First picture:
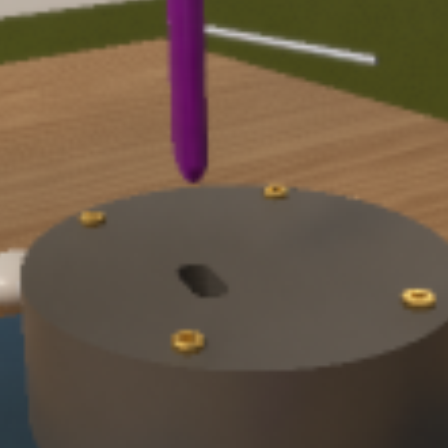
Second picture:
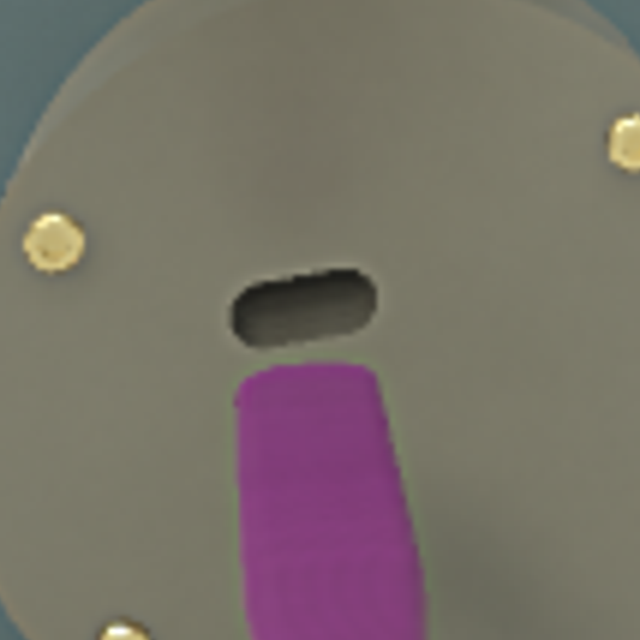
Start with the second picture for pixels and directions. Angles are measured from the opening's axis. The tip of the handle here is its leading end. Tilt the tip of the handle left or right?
Right
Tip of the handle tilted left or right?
Left
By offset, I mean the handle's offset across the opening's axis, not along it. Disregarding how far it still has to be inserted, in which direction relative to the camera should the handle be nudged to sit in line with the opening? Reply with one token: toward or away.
away
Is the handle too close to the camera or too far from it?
Too close
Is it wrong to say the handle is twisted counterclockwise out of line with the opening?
Yes
